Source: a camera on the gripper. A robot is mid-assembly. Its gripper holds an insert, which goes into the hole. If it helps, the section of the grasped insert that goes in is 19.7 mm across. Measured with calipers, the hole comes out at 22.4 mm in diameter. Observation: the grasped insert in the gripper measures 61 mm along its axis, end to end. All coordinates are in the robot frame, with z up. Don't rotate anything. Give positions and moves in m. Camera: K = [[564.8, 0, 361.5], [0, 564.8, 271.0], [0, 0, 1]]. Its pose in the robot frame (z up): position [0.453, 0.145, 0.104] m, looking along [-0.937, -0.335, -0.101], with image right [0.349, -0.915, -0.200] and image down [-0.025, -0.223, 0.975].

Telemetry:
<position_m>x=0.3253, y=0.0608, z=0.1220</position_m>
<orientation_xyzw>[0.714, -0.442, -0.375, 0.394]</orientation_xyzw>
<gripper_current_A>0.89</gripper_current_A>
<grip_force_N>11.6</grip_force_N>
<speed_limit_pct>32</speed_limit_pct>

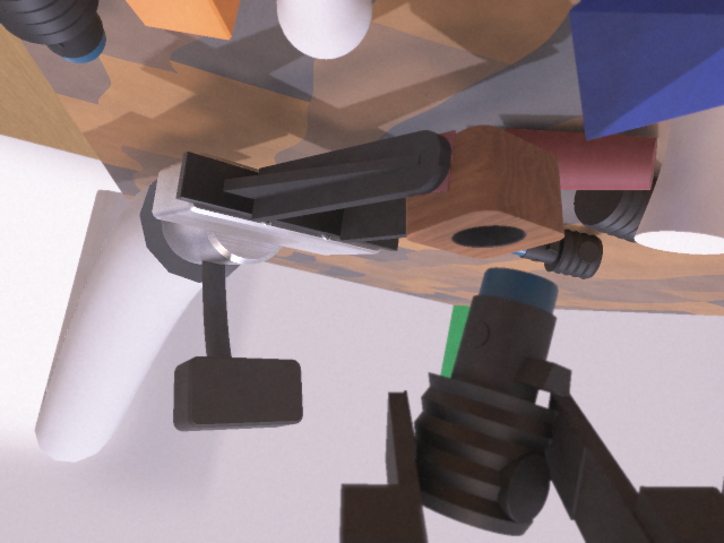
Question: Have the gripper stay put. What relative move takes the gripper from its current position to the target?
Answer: x=0.0000, y=0.0000, z=0.0000

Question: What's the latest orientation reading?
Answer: [0.714, -0.442, -0.375, 0.394]
